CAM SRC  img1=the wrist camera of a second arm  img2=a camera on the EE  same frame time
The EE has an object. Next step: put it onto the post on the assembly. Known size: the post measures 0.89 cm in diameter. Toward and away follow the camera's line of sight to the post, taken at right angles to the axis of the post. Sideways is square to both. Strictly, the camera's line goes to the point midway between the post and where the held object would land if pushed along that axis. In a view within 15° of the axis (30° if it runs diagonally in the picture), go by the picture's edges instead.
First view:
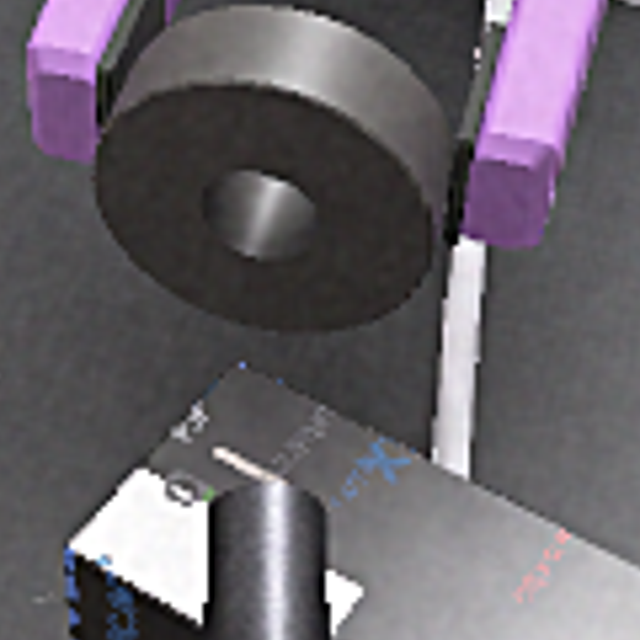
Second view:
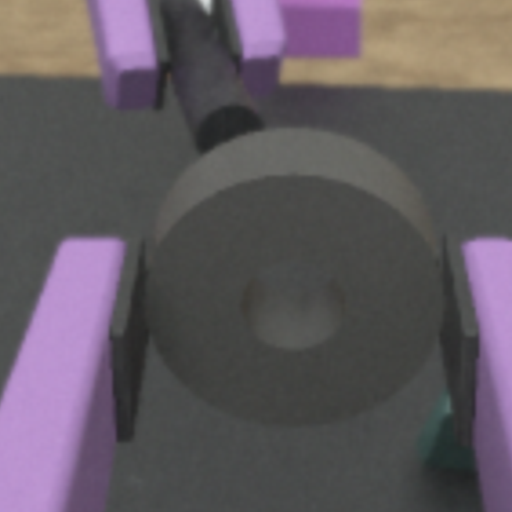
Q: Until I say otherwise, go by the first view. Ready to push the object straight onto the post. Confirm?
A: Not yet. Tilt the object's rear end 15° left, pivoting on its leading end. Move the object 0.6 mm right and 1.7 mm away from the camera. Then slide it straight on.
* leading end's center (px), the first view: (259, 216)
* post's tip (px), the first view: (266, 517)
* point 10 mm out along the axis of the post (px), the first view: (266, 408)
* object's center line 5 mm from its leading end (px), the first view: (274, 174)
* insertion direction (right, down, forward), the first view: [0.00, 0.77, -0.64]
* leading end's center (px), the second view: (293, 251)
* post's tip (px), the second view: (230, 137)
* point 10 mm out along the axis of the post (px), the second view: (248, 177)
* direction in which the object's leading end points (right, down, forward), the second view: [0.03, -0.36, 0.93]
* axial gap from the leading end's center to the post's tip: 28.6 mm
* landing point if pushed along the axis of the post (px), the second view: (235, 124)
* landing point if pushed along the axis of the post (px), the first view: (258, 504)
